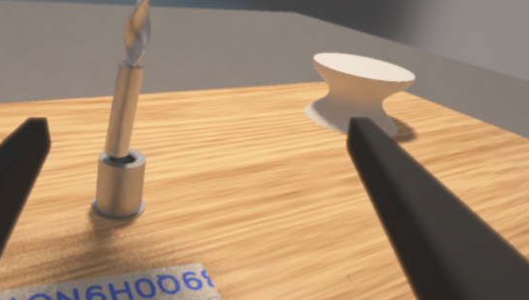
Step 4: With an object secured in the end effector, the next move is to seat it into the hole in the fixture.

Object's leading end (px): [115, 154]

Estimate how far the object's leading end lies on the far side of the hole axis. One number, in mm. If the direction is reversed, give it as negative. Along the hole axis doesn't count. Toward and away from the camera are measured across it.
-3.8

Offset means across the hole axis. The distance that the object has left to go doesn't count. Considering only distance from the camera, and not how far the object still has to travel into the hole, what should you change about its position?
Move it farther from the camera
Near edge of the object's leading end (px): [115, 158]
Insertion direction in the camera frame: [-0.13, 0.94, 0.32]
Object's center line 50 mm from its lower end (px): [133, 53]

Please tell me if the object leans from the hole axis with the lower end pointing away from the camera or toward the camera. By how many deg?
Toward, 3 degrees

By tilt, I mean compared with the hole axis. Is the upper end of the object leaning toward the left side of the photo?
No

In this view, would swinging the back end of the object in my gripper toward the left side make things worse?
No
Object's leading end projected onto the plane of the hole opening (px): [115, 160]
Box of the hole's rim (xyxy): [109, 151, 135, 163]
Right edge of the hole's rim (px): [135, 158]
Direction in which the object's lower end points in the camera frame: [-0.21, 0.94, 0.26]
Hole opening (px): [122, 157]
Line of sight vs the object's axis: 67 degrees
